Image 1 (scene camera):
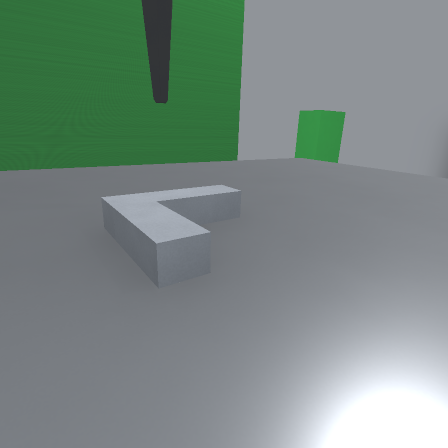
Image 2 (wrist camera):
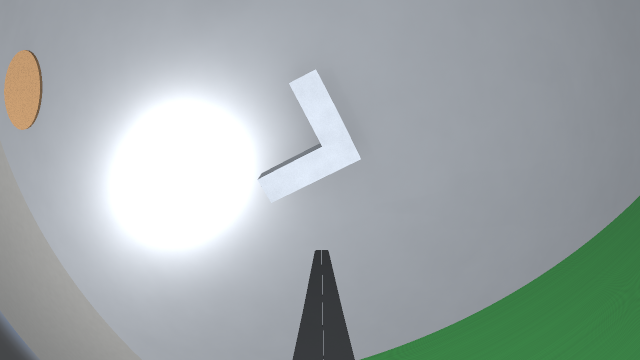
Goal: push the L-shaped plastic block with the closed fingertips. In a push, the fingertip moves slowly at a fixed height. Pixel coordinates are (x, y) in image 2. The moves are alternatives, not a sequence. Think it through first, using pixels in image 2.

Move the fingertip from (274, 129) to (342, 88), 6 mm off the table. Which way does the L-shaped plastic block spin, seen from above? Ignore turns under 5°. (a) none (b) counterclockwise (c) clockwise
Center of mass: (312, 143)
Looking along the push, its line passes 25 mm left of the center of mass.
Pushing on the left turns it clockwise.
Answer: c

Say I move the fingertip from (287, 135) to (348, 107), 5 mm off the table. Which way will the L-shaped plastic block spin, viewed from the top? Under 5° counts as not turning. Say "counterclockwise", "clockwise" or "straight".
Center of mass: (312, 143)
Looking along the push, its line passes 14 mm left of the center of mass.
Pushing on the left turns it clockwise.
Answer: clockwise

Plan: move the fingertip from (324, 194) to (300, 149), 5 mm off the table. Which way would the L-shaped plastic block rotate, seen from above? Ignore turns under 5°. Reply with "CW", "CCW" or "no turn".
Center of mass: (312, 143)
Looking along the push, its line passes 11 mm left of the center of mass.
Pushing on the left turns it clockwise.
Answer: CW

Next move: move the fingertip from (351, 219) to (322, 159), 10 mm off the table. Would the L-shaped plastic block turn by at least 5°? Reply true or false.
Center of mass: (312, 143)
Looking along the push, its line passes 1 mm right of the center of mass.
That leaves almost no lever to turn it.
Answer: false

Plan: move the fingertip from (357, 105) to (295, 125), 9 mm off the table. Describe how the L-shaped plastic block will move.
Center of mass: (312, 143)
Looking along the push, its line passes 18 mm right of the center of mass.
Pushing on the right turns it counterclockwise.
Answer: It slides, and turns counterclockwise by about 30° (seen from above).

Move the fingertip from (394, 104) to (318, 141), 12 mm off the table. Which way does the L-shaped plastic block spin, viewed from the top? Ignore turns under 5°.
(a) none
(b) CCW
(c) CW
Center of mass: (312, 143)
The line of the push goes through the center of mass.
That leaves almost no lever to turn it.
Answer: a
